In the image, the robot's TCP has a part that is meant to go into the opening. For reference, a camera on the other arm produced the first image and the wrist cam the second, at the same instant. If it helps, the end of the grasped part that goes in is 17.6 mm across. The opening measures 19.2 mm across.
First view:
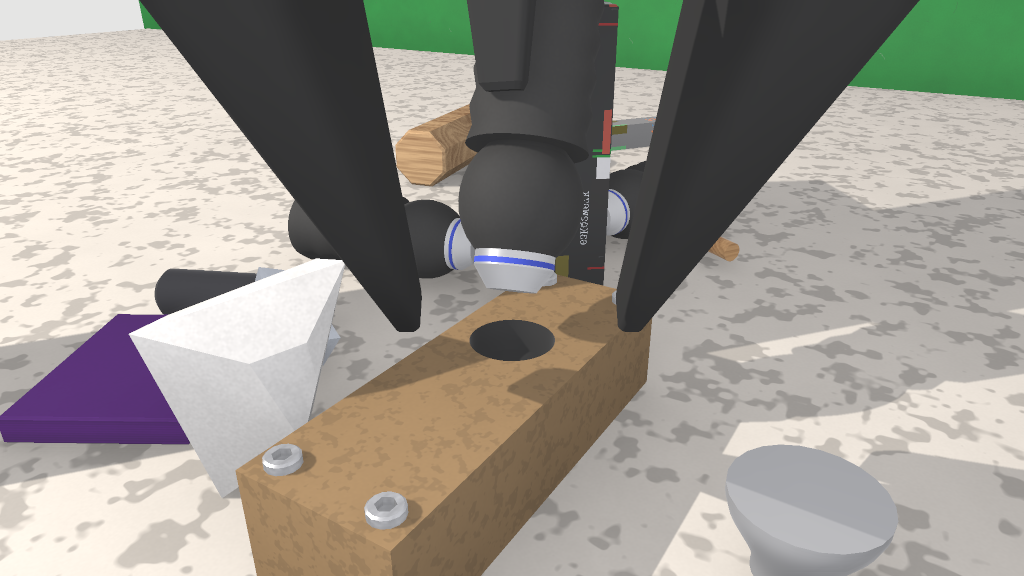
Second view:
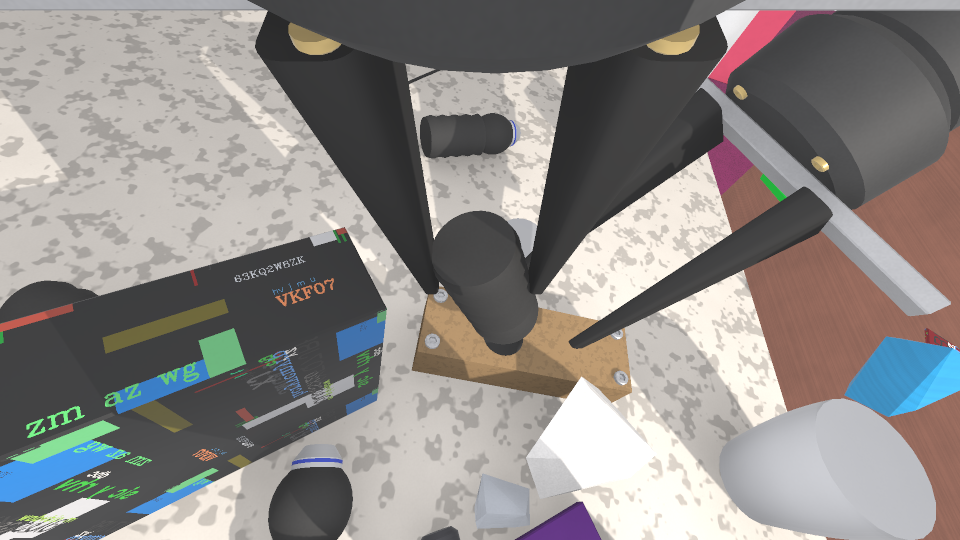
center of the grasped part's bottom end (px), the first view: (511, 290)
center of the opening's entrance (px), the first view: (512, 339)
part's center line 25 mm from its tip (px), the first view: (523, 177)
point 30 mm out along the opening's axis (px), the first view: (511, 212)
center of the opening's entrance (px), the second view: (503, 335)
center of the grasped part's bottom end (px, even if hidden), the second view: (511, 325)
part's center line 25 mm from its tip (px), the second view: (500, 303)
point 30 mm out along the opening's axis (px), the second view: (524, 305)
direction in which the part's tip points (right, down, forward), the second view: [0.23, 0.45, 0.86]
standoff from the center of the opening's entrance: 12.0 mm
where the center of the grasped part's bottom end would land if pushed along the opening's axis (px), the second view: (503, 336)
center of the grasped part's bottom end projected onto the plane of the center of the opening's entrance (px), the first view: (511, 339)
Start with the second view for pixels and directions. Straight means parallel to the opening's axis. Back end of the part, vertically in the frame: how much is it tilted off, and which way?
5.7°, down
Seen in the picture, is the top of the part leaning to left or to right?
left
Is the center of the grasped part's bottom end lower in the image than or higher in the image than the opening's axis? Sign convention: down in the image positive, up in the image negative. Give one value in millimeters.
+0.2
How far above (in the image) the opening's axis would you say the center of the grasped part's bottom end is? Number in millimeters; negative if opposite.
-0.2
